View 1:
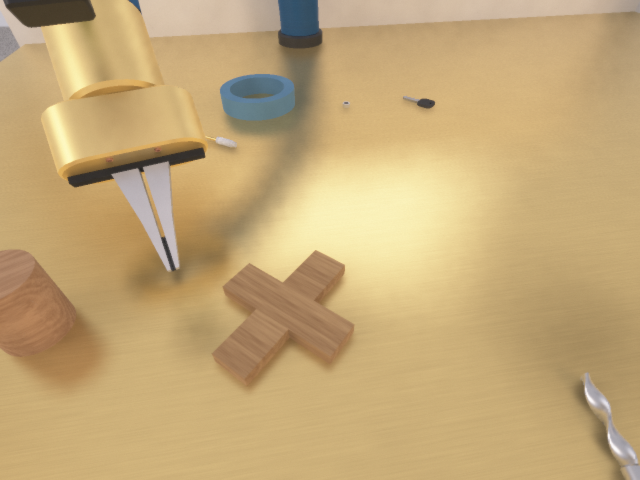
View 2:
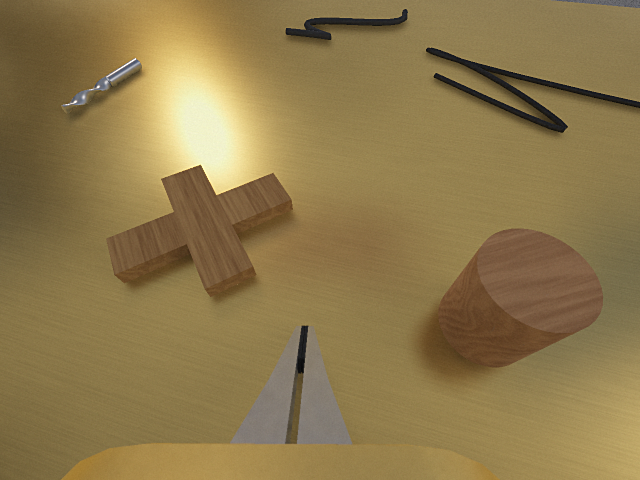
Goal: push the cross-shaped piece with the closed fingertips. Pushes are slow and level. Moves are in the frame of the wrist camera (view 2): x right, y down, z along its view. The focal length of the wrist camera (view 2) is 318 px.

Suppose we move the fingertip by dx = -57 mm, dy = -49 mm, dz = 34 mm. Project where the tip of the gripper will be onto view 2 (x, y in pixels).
(216, 239)

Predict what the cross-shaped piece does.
It slides along with almost no turn.

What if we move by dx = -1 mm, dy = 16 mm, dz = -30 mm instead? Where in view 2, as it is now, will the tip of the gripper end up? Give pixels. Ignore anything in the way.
(299, 389)
